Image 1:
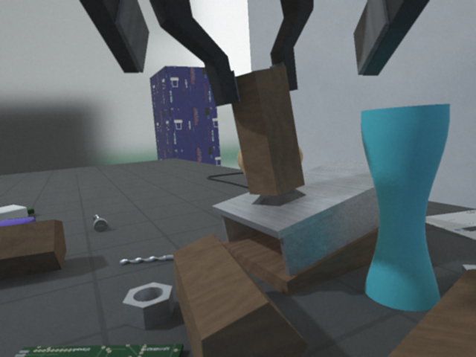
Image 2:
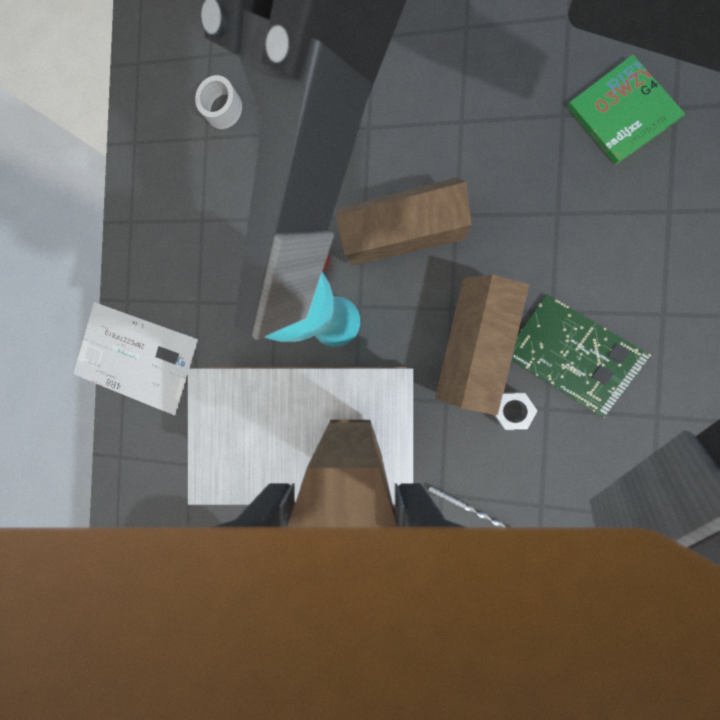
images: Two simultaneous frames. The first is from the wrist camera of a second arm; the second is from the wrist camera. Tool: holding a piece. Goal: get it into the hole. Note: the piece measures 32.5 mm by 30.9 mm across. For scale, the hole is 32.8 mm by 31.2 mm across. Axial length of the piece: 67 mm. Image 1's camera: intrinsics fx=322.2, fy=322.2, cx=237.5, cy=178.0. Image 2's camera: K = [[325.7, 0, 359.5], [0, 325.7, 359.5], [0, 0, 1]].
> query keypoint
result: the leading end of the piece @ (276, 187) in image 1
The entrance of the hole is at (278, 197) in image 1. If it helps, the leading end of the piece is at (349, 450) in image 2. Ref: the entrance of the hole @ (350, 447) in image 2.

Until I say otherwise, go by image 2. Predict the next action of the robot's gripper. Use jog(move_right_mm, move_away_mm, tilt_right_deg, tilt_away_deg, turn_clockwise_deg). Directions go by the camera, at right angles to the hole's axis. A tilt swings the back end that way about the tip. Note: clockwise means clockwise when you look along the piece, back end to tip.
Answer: jog(0.0, 0.0, 0, 0, 0)
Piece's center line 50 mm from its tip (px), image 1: (261, 103)
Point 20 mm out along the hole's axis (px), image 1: (272, 165)
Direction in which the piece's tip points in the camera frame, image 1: [0.20, 0.95, 0.23]
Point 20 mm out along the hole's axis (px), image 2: (348, 459)
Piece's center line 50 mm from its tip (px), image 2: (345, 493)
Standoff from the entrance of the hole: 6.2 mm
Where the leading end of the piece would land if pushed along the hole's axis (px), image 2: (350, 447)
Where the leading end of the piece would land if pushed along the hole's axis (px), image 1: (278, 196)
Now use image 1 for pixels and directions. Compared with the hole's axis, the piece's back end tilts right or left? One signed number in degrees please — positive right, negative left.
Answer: 0
